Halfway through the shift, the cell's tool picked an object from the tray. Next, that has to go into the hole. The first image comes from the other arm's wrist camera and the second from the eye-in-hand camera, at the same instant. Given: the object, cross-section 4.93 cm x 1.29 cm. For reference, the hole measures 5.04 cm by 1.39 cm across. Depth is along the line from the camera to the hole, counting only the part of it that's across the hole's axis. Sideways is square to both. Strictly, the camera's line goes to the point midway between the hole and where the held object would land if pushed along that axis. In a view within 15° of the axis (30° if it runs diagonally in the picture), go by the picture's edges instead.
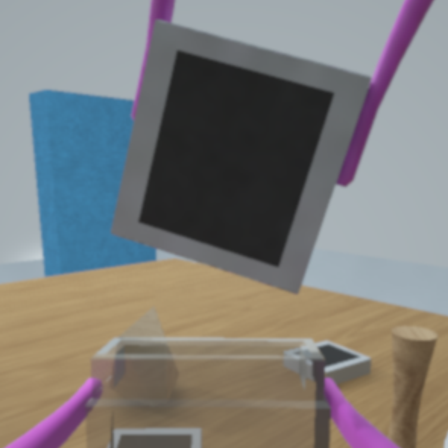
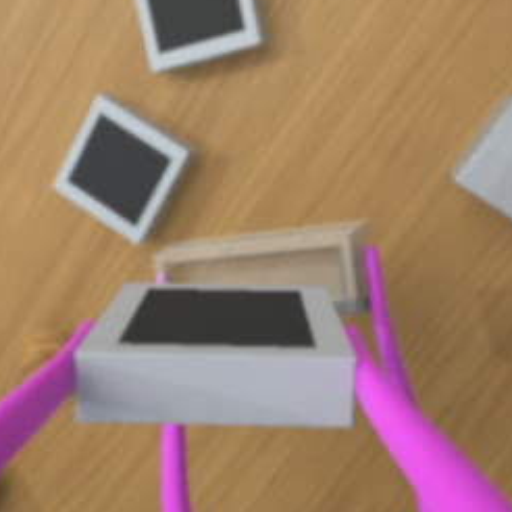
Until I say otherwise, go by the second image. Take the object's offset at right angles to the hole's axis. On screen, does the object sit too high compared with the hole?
No

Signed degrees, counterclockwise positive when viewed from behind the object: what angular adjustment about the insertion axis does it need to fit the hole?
+9

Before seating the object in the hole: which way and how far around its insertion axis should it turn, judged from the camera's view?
counterclockwise 9°

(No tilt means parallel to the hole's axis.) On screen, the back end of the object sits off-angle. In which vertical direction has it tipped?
Down

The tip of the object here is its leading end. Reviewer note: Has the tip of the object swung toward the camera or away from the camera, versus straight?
The tip has swung 12° away from the camera.

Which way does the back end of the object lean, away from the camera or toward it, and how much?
Toward the camera, 12 degrees.
